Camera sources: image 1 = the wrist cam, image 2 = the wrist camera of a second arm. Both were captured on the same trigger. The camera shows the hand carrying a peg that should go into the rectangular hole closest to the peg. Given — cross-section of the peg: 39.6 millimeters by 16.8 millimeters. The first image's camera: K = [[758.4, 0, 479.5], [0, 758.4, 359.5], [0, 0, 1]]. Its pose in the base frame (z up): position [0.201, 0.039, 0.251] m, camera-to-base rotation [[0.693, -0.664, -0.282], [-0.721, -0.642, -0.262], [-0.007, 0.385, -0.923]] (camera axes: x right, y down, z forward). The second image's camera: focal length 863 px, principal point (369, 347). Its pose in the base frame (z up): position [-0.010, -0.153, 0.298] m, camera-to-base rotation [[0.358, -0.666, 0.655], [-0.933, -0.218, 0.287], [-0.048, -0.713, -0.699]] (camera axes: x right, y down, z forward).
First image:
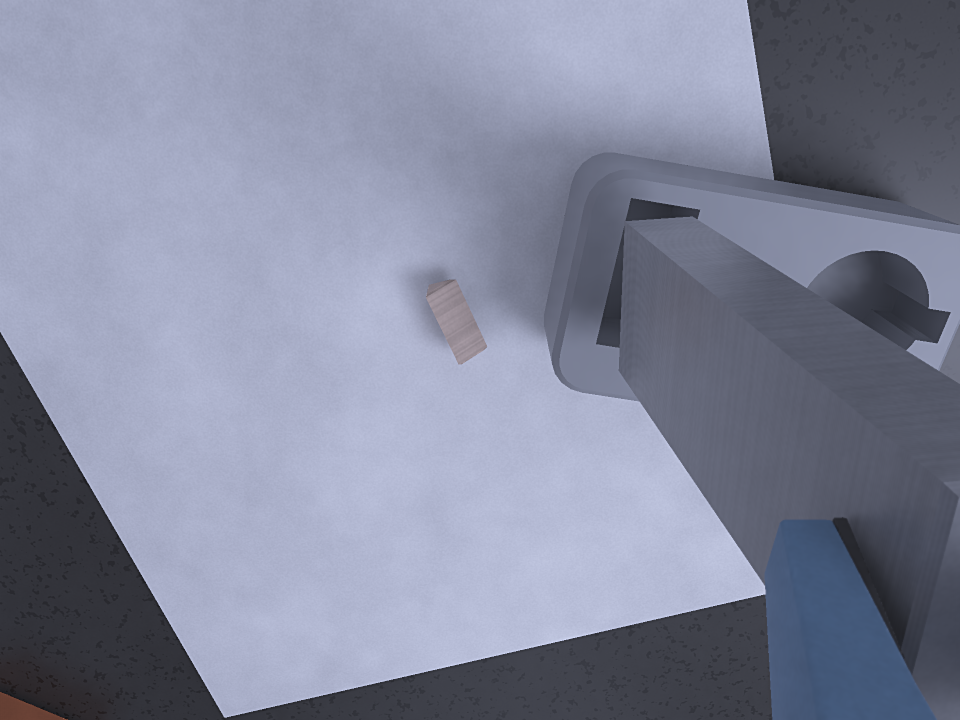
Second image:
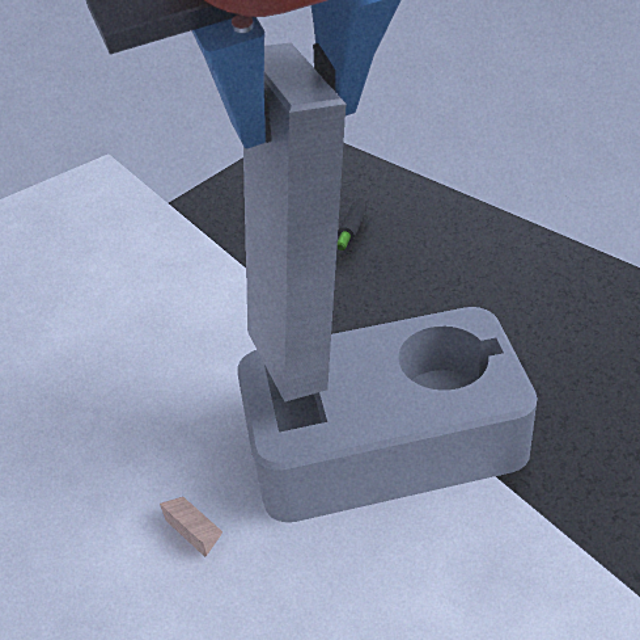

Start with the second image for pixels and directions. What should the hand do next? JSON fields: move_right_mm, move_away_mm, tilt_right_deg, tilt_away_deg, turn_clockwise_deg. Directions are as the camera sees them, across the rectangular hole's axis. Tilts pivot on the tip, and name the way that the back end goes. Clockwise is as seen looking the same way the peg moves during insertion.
{"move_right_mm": 1.2, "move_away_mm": 0.1, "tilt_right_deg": -7, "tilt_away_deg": 0, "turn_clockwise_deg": 12}
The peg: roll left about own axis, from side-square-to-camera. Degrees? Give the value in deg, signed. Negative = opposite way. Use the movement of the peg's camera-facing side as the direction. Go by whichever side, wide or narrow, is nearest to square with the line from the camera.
-21.9
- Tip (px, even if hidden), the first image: (652, 295)
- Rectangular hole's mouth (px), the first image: (646, 279)
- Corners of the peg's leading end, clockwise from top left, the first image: (627, 224), (685, 220), (675, 359), (622, 364)
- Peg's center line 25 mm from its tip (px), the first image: (689, 331)
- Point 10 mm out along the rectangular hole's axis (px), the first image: (653, 290)
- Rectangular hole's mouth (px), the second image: (293, 388)
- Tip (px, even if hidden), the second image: (286, 362)
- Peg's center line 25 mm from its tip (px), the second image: (287, 312)
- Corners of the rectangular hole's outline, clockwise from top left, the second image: (262, 356), (307, 347), (327, 421), (278, 432)
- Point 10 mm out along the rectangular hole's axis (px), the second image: (290, 370)
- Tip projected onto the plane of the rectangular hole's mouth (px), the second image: (290, 388)
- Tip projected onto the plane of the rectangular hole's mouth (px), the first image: (641, 278)
